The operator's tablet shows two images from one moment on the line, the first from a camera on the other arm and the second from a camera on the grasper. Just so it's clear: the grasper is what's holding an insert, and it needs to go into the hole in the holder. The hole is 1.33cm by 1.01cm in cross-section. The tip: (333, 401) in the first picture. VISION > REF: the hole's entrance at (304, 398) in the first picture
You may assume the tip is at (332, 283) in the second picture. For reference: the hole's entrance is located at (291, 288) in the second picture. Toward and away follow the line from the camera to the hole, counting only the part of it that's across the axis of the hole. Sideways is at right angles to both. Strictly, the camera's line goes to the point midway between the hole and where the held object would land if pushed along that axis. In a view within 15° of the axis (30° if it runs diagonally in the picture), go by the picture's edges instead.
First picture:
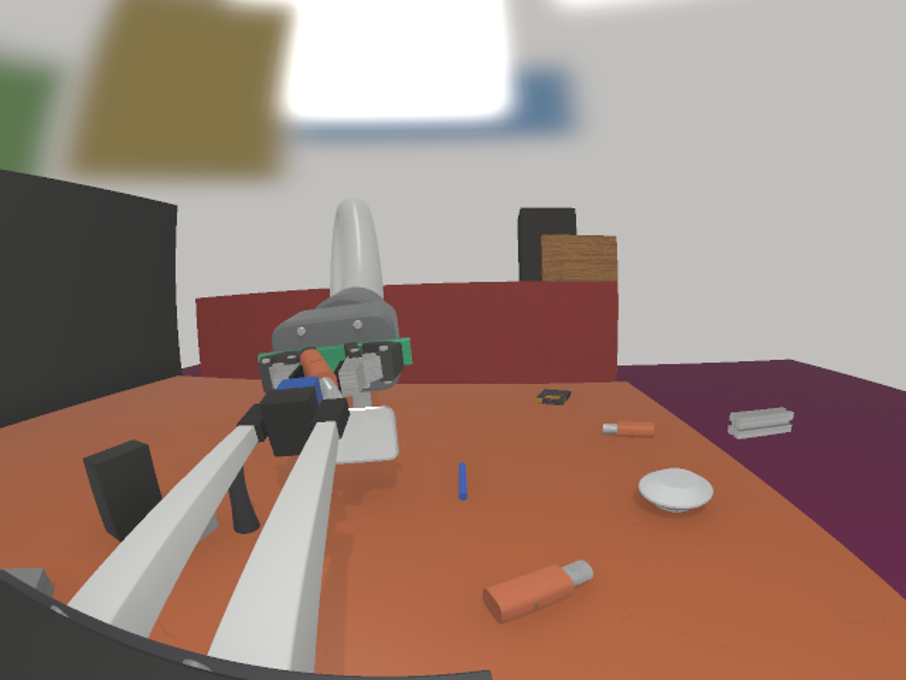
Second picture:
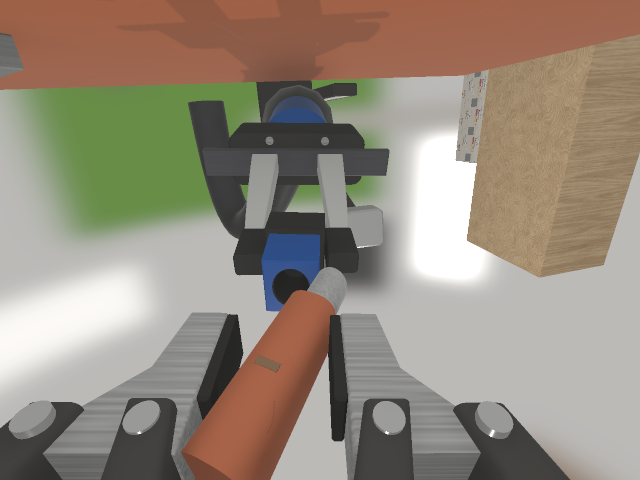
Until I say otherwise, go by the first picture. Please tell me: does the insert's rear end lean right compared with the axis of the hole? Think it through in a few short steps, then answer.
Tip at (333, 401)
30 mm back along its center line: (318, 377)
If it were straight, that would be at (341, 375)
The difference has a component of 20.7 px left
At about 2.02 px/mm, that's 20.7 / 2.02 = 10.2 mm
Its rear end leans asin(10.2 / 30) = 20° that way, so its tip points right
Final answer: no
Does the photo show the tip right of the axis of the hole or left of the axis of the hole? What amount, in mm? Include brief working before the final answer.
Tip at (333, 401), hole at (304, 398)
Gap along the axis ≈ 1.7 mm
Pushed straight in, it lands at (332, 403)
Its miss has a component of 27.7 px right
Scale that way ≈ 2.38 px/mm
Offset = 27.7 / 2.38 = 11.6 mm
Final answer: 11.6 mm right
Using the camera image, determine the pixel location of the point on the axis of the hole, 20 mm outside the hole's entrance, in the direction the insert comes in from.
(313, 380)
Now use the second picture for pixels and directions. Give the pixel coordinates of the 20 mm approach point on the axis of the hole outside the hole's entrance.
(282, 346)
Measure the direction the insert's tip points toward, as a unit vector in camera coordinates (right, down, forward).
[0.39, -0.51, 0.77]
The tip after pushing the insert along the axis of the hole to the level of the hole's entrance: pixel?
(332, 280)
